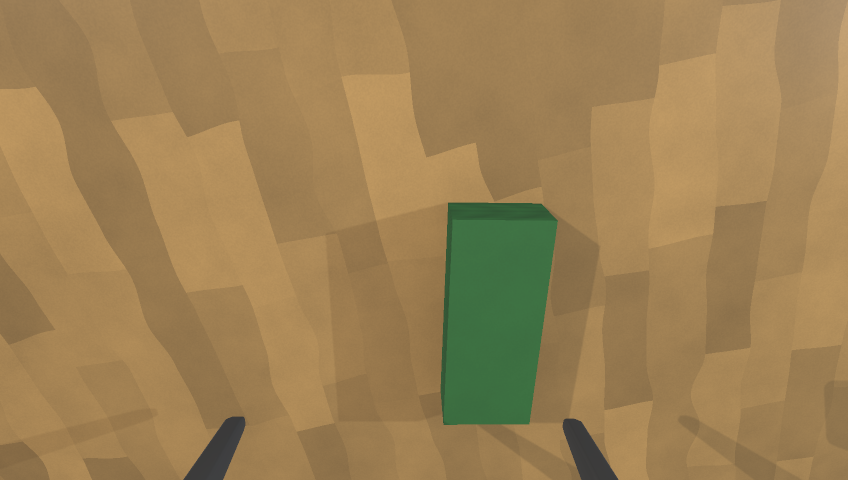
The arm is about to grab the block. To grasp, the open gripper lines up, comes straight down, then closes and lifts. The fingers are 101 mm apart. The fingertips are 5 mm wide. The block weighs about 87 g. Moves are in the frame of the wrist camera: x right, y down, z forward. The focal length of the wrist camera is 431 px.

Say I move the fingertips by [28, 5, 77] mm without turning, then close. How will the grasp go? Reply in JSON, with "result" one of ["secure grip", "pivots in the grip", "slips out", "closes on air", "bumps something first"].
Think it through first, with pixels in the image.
Open fingertips: [366, 365] and [568, 367]
Their height above the table: 5 mm
Way in: clear.
The fingers overlap it by 19 mm from their tips.
Width at the pads: 41 mm
Once gripped, the pads press on it head-on.
Weight: about 87 g
Center of mass: [490, 318], 32 mm horizontally from the middle of where it's gripped
The pads can hold that.
Answer: {"result": "secure grip"}
